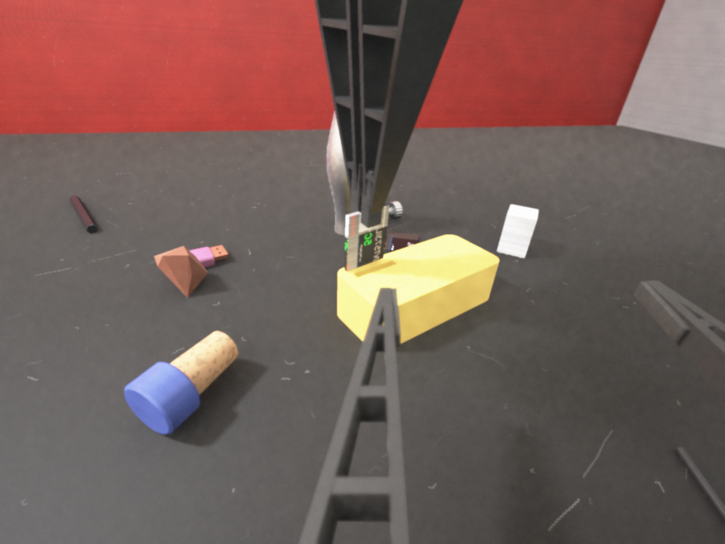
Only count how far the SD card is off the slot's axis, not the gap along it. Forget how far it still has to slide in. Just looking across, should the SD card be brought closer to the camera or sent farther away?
closer

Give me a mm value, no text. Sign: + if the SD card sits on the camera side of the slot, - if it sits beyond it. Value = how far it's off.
-3

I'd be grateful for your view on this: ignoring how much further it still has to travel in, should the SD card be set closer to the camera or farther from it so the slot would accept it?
closer

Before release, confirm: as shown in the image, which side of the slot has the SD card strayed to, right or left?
Left

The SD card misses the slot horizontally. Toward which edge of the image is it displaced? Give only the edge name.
left

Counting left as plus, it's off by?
6 mm

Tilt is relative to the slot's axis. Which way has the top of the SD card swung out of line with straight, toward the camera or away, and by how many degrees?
Toward the camera, 5°

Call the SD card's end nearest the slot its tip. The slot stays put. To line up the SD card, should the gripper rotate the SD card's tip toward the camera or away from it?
Rotate the tip 5° toward the camera.

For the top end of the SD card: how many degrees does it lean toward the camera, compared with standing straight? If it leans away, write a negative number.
+5°
